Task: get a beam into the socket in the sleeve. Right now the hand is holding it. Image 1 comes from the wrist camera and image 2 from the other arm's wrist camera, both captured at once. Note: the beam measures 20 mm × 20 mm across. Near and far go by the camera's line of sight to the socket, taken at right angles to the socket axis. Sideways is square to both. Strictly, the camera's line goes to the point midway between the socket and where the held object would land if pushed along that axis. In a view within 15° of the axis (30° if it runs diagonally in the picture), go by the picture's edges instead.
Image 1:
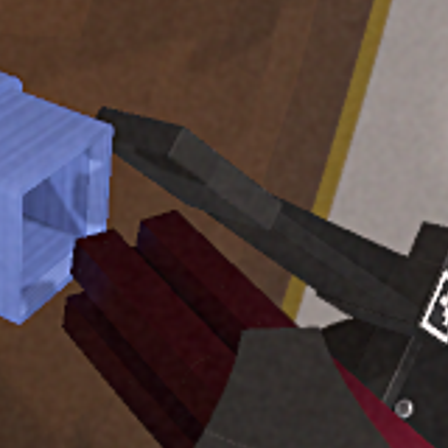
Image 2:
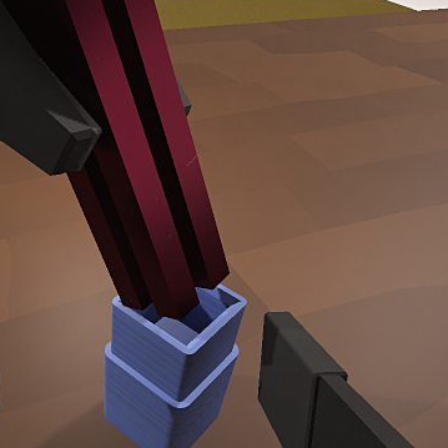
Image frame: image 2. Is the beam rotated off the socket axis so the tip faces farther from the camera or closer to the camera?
Closer
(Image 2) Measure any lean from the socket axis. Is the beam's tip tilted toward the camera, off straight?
Yes.
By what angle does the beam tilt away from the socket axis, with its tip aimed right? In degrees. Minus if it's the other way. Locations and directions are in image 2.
24
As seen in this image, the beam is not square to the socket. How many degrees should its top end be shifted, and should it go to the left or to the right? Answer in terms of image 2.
24 degrees, to the right
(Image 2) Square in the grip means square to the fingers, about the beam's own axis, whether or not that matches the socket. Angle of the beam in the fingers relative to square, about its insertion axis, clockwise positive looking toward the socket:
+8°
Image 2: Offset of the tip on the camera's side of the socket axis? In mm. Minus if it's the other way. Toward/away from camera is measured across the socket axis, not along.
6.4
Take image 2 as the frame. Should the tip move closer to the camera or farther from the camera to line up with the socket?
Farther
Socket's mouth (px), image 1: x=65, y=224
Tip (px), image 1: x=118, y=269
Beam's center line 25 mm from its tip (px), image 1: x=207, y=365
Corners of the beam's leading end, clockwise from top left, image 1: x=74, y=239, x=176, y=209, x=157, y=294, x=62, y=327
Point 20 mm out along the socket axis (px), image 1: x=168, y=267
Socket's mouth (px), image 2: x=180, y=301
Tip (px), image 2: x=175, y=290
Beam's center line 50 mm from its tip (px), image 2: x=104, y=87
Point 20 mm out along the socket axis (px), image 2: x=189, y=243
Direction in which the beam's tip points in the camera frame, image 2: [0.33, 0.80, 0.50]
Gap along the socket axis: 9.8 mm
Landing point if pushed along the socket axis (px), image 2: x=171, y=316
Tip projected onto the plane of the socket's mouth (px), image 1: x=70, y=248
